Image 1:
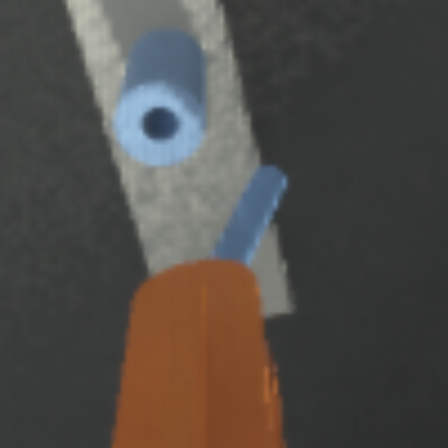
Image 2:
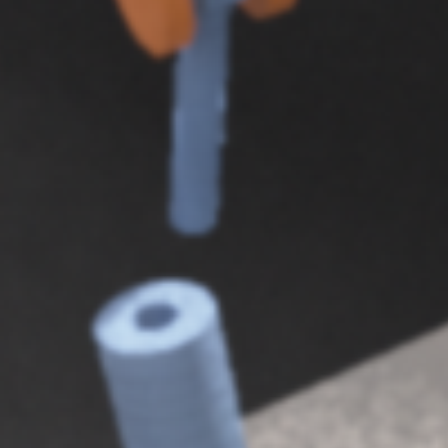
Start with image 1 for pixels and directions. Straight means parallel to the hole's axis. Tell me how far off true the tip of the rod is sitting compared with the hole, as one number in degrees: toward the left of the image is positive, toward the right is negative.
-18.2°
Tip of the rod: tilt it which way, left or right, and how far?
18.2° to the left
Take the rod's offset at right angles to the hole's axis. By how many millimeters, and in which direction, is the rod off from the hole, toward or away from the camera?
9.6 mm away from the camera
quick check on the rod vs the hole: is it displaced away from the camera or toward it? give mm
away from the camera, 9.6 mm
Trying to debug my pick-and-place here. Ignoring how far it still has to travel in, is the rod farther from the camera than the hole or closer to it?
Farther
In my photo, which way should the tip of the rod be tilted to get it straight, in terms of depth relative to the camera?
Away from the camera
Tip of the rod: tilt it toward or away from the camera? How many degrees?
Away, 9.2°
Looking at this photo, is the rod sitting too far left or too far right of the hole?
It's sitting too far right.
